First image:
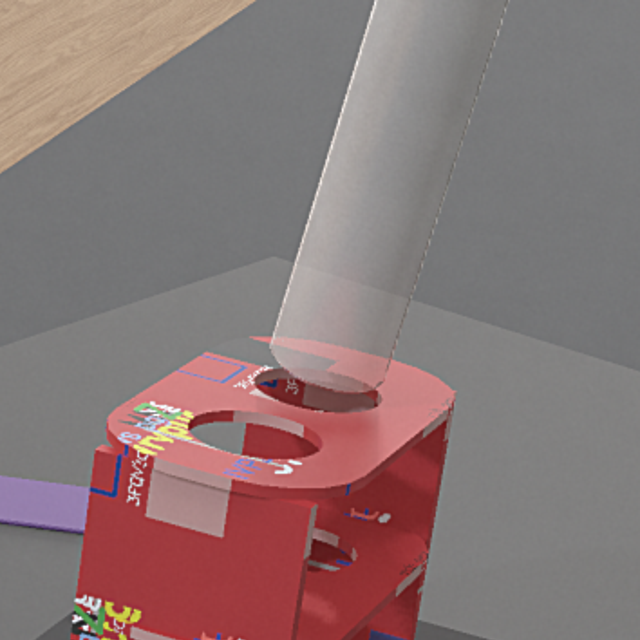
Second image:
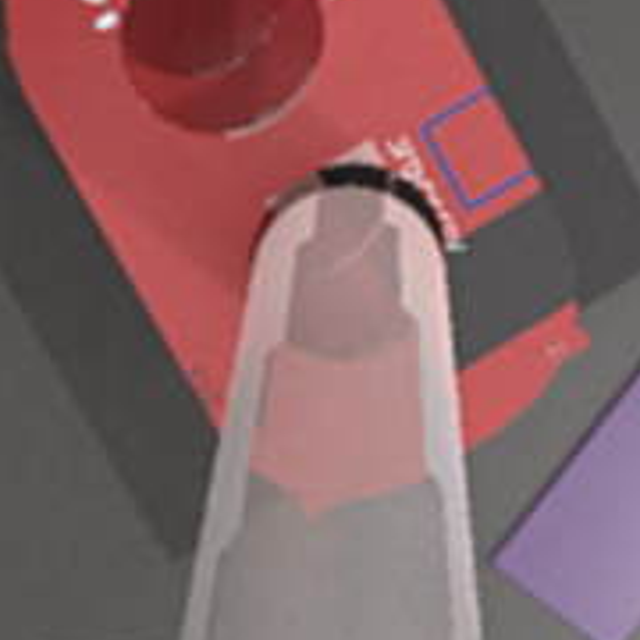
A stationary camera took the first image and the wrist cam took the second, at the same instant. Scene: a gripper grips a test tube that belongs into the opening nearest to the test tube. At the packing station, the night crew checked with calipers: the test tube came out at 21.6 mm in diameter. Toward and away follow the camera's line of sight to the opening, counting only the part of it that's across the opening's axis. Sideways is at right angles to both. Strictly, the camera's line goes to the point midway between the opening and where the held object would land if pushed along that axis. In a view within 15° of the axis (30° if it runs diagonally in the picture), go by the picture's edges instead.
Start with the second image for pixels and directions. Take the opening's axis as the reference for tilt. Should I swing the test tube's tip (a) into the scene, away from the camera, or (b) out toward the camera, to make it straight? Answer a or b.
b

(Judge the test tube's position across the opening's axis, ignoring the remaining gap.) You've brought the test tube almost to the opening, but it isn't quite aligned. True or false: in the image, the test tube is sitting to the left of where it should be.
True

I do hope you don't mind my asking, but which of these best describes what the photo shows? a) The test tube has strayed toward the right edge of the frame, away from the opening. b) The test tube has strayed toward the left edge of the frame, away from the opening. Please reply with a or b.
b
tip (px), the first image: [326, 364]
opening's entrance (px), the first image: [318, 389]
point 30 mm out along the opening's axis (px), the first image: [342, 231]
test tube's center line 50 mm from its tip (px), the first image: [405, 117]
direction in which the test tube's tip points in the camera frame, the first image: [-0.30, 0.83, 0.47]
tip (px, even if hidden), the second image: [349, 278]
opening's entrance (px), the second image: [349, 262]
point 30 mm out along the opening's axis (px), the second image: [404, 353]
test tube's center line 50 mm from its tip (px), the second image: [340, 456]
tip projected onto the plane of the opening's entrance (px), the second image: [340, 264]
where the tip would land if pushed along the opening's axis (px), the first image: [322, 391]

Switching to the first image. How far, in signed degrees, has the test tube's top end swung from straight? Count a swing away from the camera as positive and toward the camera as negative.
-9°
